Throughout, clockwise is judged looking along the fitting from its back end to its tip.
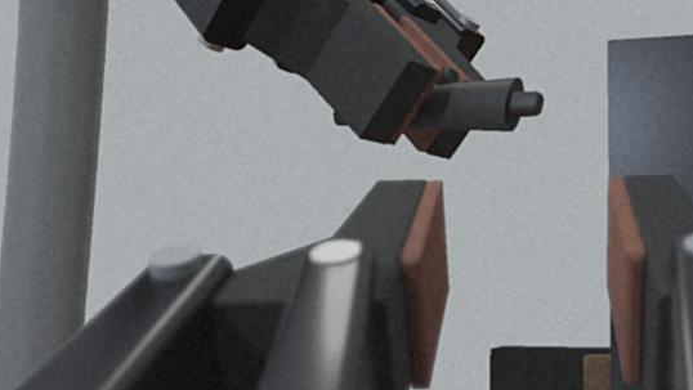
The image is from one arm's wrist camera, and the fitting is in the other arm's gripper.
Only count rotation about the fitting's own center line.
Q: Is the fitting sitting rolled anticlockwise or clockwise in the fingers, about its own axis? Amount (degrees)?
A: 13° anticlockwise
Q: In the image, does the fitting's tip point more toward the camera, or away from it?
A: toward
